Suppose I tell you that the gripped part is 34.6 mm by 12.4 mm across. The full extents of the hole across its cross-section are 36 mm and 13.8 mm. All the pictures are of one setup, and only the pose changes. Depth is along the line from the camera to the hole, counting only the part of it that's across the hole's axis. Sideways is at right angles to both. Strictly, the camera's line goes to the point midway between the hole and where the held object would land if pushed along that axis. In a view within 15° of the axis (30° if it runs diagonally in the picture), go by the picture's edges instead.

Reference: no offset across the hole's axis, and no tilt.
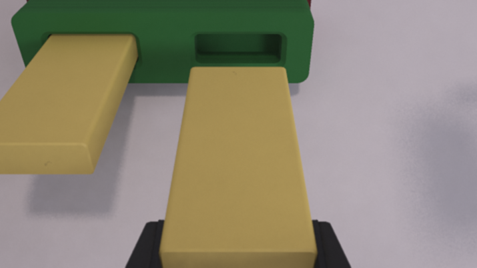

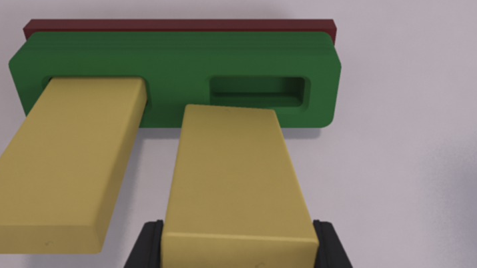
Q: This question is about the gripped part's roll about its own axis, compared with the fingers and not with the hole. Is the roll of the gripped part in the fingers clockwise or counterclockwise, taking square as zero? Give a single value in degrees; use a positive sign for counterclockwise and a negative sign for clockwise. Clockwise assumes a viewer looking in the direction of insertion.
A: -5
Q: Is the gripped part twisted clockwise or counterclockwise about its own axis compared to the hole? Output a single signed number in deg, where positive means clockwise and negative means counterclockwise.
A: 5
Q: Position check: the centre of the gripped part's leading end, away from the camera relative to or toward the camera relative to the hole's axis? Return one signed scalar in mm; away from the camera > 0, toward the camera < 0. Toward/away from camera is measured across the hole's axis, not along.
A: 11
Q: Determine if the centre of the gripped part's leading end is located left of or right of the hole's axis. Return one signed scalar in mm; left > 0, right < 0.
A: 11
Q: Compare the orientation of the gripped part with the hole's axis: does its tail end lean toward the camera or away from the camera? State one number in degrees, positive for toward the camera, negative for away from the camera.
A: 14
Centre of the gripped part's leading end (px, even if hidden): x=229, y=121
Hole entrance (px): x=256, y=95
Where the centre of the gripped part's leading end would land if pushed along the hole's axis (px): x=229, y=118
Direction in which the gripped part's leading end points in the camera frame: [-0.05, -0.35, 0.94]

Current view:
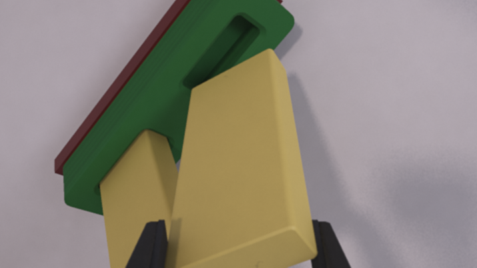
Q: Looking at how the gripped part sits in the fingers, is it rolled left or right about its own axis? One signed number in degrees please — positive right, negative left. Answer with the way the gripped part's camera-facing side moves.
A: -31
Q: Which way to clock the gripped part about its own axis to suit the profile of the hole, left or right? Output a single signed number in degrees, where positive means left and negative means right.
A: 16
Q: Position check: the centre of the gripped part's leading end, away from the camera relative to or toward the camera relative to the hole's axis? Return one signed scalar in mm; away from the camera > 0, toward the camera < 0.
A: 2
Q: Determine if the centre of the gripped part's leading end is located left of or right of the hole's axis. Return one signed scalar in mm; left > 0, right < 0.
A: -1
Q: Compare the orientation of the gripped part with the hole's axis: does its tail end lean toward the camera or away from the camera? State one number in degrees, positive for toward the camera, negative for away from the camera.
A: 10
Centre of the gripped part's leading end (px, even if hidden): x=238, y=80
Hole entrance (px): x=222, y=60
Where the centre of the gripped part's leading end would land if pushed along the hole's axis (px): x=226, y=63
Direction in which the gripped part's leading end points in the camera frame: [0.00, -0.57, 0.82]

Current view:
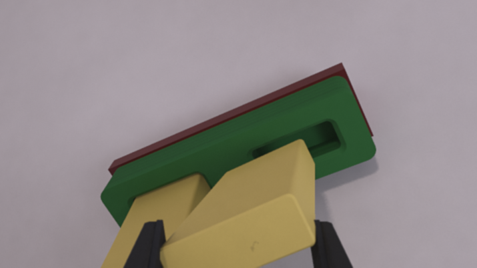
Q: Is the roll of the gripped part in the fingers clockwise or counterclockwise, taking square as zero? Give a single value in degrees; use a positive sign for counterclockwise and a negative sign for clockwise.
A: 26
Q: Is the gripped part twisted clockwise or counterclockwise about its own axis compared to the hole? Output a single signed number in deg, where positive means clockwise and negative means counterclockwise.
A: -2
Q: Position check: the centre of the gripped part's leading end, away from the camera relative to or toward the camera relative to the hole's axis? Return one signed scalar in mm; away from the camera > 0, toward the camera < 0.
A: 2
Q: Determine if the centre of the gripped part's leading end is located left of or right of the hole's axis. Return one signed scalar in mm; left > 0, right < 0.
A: 11
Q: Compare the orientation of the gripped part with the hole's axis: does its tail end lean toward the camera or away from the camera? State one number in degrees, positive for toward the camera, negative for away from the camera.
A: 18
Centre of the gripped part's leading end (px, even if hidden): x=269, y=169
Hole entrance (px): x=295, y=151
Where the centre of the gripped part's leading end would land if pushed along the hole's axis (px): x=269, y=156
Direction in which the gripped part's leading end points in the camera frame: [0.17, -0.06, 0.98]

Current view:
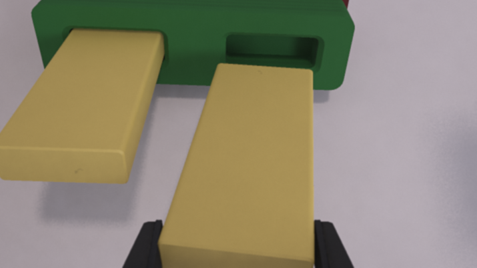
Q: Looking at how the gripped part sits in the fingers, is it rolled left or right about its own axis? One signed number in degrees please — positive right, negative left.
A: 0
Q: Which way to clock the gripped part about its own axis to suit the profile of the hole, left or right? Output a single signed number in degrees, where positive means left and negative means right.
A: -3
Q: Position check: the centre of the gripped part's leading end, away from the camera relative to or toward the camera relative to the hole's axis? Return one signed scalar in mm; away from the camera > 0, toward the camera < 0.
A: 3
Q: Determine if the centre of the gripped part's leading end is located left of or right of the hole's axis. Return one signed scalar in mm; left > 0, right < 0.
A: 4
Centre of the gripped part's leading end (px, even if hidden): x=264, y=80
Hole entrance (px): x=271, y=54
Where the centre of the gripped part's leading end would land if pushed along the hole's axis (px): x=262, y=61
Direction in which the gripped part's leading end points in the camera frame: [0.13, -0.58, 0.81]

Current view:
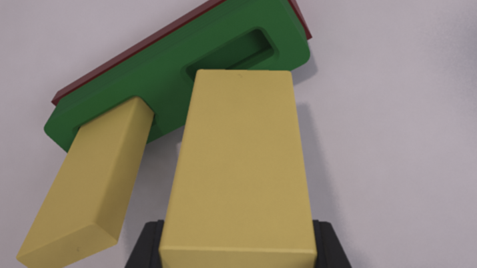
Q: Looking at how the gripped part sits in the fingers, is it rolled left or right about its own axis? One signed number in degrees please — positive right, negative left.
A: 0
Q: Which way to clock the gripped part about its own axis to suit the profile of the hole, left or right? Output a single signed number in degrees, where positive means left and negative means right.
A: 32
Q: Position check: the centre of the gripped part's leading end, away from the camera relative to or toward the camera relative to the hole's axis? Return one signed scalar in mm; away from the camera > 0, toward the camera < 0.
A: -1
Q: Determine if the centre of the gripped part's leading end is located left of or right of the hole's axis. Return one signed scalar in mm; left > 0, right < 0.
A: -6
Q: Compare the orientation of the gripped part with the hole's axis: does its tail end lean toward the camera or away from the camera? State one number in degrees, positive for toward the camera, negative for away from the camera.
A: 1
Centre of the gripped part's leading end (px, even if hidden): x=243, y=83
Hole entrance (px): x=229, y=64
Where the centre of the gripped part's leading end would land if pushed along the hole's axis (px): x=243, y=63
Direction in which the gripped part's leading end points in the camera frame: [0.03, -0.56, 0.83]
